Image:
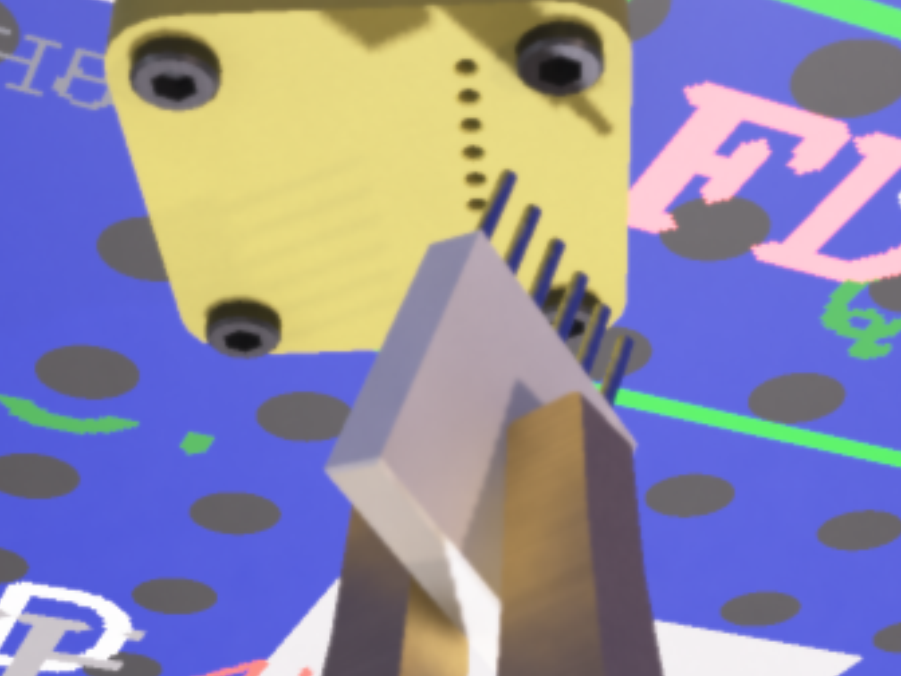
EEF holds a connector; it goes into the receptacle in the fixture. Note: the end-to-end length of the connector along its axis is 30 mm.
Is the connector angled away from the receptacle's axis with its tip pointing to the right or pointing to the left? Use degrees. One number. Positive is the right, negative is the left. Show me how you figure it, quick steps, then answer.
Tip at (568, 261)
30 mm back along its center line: (446, 580)
If it were straight, that would be at (587, 639)
The difference has a component of 139.0 px to the left
At about 15.56 px/mm, that's 139.0 / 15.56 = 8.9 mm
Its tail end leans asin(8.9 / 30) = 17° that way, so its tip points to the right
Answer: +17
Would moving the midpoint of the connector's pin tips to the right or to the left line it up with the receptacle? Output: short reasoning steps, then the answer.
Tip at (568, 261), receptacle at (472, 140)
Gap along the axis ≈ 12.3 mm
Pushed straight in, it lands at (562, 134)
Its miss has a component of 90.1 px to the right
Scale that way ≈ 12.55 px/mm
Offset = 90.1 / 12.55 = 7.2 mm
Answer: Left
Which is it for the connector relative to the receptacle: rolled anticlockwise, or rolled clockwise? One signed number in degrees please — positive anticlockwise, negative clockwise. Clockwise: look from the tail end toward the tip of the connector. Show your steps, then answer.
Across its tip, its midline runs from (505, 171) to (628, 345)
Matched to the receptacle, that would run from (569, 169) to (567, 345)
So it's rolled about 32° anticlockwise
Answer: +32
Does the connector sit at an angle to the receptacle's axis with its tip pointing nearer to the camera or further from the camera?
Further
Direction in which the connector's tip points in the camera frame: [0.26, -0.61, 0.74]
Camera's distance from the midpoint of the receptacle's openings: 14.8 cm
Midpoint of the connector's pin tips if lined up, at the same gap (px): (473, 267)
